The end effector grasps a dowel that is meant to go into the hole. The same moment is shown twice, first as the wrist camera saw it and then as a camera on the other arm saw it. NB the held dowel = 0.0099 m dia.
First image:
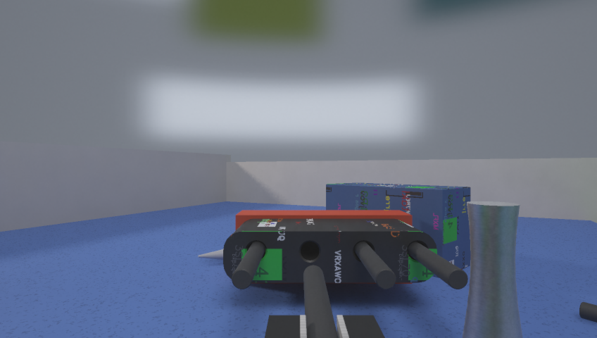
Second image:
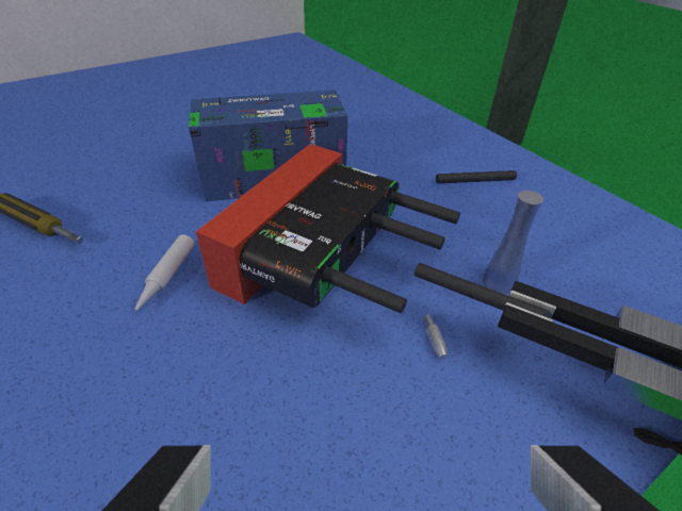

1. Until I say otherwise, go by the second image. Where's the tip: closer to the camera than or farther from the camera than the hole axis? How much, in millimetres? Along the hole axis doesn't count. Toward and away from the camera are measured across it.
0 mm

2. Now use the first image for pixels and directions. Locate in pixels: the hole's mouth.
[310, 251]

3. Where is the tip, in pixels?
[313, 274]

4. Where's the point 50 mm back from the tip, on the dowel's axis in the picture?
[319, 319]

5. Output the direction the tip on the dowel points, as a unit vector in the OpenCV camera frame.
[0.00, 0.00, 1.00]

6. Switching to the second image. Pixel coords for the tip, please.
[416, 269]

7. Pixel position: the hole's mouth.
[351, 244]

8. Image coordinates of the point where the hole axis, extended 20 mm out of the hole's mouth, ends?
[377, 254]

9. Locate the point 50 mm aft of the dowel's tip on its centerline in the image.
[490, 297]

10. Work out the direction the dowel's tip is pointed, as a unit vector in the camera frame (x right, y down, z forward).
[-0.87, -0.35, 0.36]

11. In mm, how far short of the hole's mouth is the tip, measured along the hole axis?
50 mm

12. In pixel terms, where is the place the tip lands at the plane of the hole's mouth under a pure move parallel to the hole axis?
[351, 244]

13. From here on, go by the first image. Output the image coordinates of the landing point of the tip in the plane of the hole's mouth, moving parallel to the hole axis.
[309, 250]

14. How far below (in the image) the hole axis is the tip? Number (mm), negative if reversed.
0

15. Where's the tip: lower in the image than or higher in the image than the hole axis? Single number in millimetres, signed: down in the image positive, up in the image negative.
0
